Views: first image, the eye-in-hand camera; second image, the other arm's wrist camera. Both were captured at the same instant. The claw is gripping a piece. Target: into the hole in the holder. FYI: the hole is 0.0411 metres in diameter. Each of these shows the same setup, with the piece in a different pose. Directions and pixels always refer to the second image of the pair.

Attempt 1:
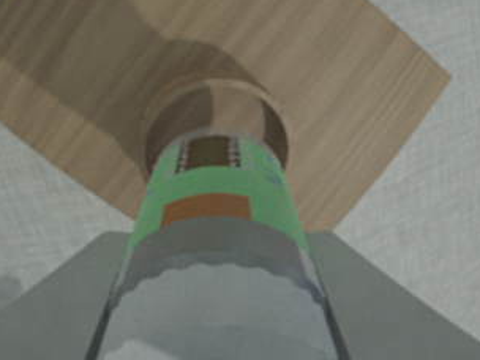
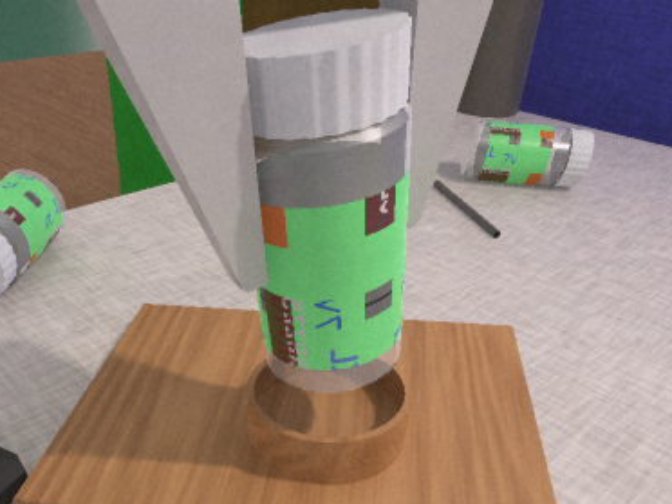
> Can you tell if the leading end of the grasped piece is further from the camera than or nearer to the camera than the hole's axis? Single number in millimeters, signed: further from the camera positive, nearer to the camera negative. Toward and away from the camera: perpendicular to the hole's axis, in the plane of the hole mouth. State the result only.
-3.1

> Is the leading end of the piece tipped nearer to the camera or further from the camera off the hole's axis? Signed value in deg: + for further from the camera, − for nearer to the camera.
3

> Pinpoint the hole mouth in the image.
(328, 387)

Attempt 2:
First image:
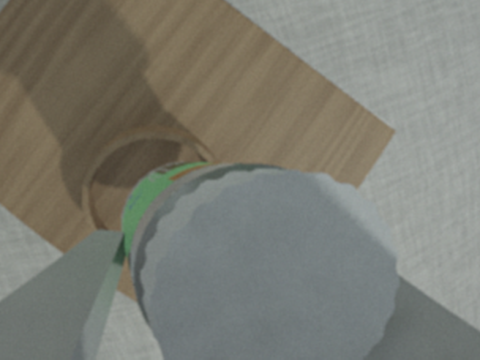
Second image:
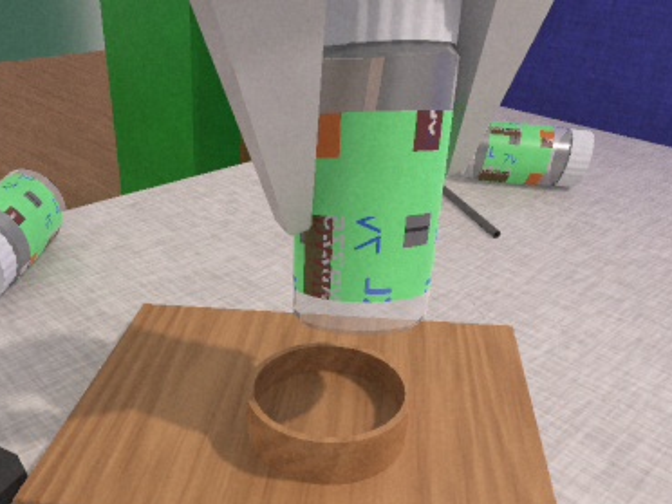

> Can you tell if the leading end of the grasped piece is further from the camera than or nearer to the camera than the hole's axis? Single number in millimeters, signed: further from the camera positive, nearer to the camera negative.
4.9

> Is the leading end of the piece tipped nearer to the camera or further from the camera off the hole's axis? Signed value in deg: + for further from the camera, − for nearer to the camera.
-14

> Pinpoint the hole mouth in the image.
(328, 387)

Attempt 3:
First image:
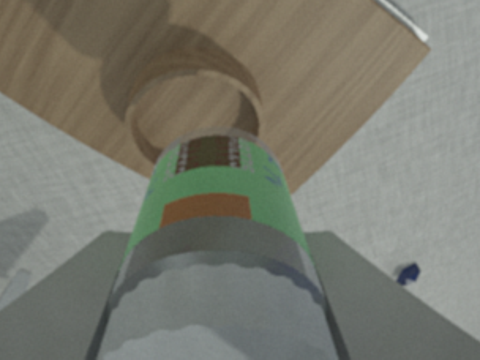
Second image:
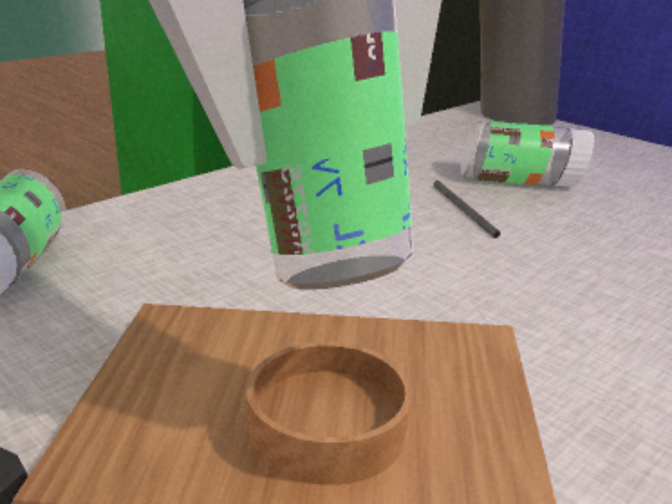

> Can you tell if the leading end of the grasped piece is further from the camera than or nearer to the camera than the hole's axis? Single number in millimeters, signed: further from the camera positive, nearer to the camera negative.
7.4

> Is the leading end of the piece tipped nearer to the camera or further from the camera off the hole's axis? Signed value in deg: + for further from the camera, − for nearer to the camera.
-14

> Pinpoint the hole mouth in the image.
(328, 387)

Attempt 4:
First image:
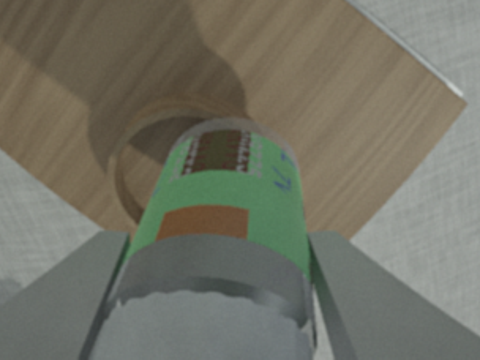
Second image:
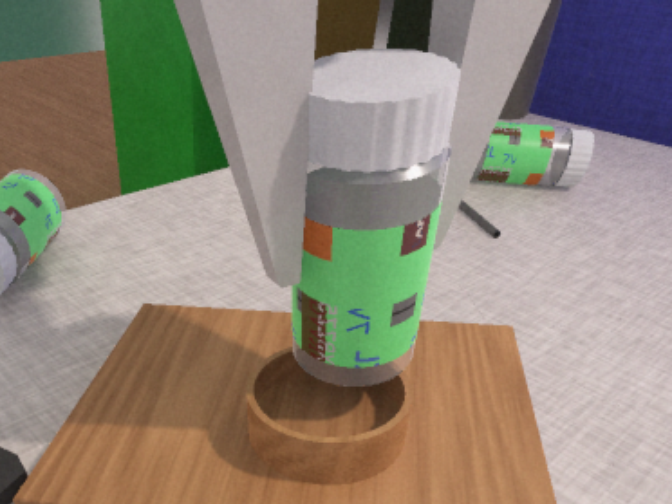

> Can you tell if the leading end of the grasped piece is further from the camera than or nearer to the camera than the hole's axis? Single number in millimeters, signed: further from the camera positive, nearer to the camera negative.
12.1

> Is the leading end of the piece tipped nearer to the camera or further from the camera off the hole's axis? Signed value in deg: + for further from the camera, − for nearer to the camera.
6

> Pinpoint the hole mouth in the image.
(328, 387)

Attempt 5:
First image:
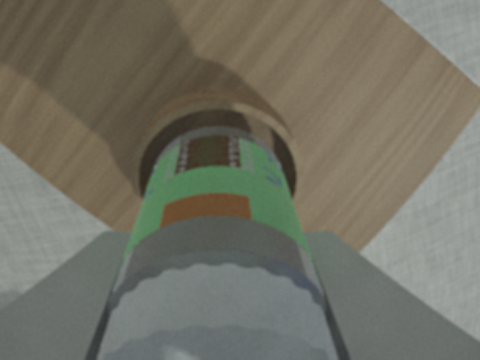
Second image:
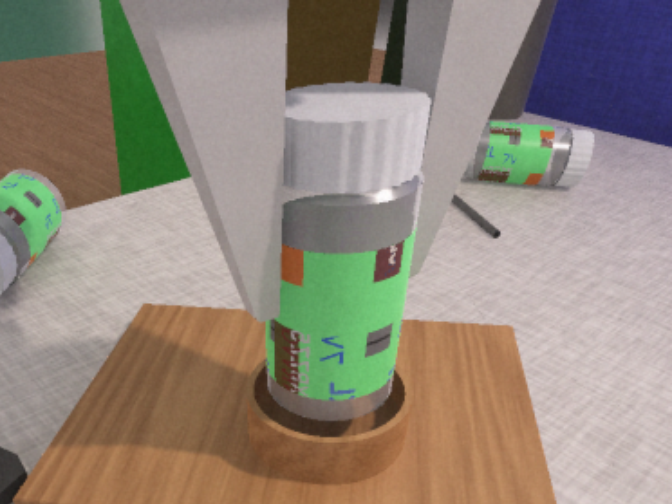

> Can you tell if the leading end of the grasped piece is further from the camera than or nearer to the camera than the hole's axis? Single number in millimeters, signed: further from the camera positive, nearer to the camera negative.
0.0

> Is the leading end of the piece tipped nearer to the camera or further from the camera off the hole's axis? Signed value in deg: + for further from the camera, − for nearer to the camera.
0

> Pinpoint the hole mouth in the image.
(328, 387)

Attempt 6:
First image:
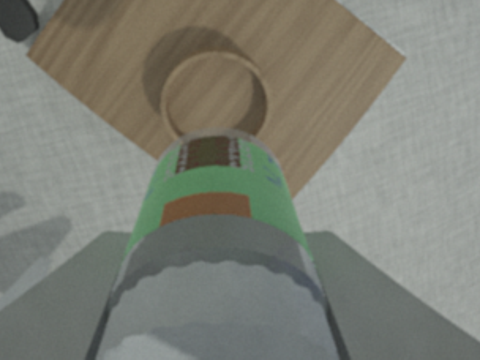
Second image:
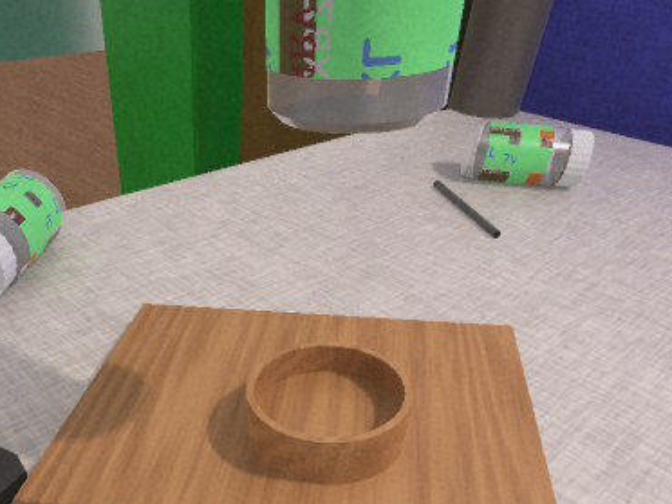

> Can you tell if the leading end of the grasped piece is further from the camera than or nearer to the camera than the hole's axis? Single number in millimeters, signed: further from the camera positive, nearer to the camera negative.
-1.8

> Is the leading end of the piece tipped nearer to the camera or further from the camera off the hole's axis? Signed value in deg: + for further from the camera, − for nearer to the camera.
0

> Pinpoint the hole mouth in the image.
(328, 387)
